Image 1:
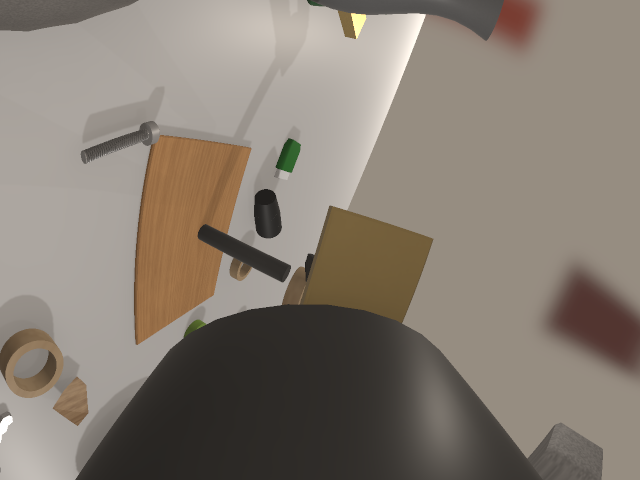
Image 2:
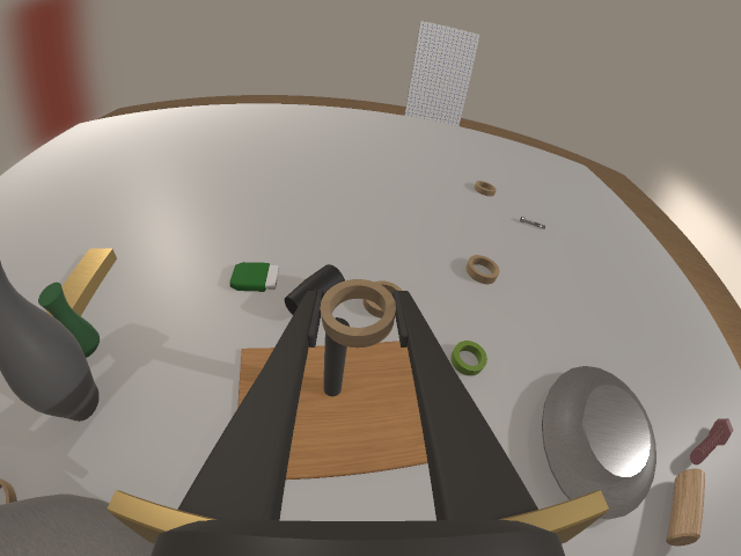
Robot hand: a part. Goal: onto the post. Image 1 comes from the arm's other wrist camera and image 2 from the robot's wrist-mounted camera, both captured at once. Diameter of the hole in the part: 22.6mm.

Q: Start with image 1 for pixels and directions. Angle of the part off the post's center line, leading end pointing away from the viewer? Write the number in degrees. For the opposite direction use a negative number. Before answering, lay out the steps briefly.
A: If it were straight, the part would be seen about 80° from end-on
It's seen about 78° from end-on
Its tail end leans 80 - 78 = 2° toward the viewer, so its leading end points away from the viewer
=> +2
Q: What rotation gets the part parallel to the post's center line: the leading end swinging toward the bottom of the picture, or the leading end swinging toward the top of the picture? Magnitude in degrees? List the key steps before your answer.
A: Leading end at [292, 292]
10 mm back along its center line: [308, 298]
If it were straight, that would be at [308, 299]
The difference has a component of 1.8 px toward the top of the picture
At about 1.81 px/mm, that's 1.8 / 1.81 = 1.0 mm
Its tail end leans asin(1.0 / 10) = 6° that way, so its leading end points toward the bottom of the picture
=> 6 deg up
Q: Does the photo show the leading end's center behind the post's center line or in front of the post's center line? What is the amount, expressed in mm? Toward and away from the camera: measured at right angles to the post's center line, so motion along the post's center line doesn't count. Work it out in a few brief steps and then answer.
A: Image 1: leading end at [292, 292], post at [286, 273]
Image 2: leading end at [358, 318], post at [337, 327]
Let g be the gap along the axis, d the offset away from image 1's camera, and s the offset downward in image 1
s ≈ 7.6 mm
In image 1 it looks 7.1 mm out along the axis: 0.98 g + 0.22 d - 0.01 s = 7.1
In image 2 it looks 4.4 mm out along the axis: 0.61 g + 0.75 d - 0.25 s = 4.4
Solving: g = 6.7 mm, d = 3.0 mm
=> 3.0 mm behind
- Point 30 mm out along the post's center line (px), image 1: [336, 297]
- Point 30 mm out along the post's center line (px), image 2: [342, 276]
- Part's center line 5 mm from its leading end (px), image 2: [358, 310]
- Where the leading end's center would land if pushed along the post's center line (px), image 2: [356, 327]
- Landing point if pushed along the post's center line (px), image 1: [281, 286]
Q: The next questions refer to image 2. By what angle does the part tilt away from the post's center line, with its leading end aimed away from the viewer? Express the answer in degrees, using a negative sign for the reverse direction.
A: +1
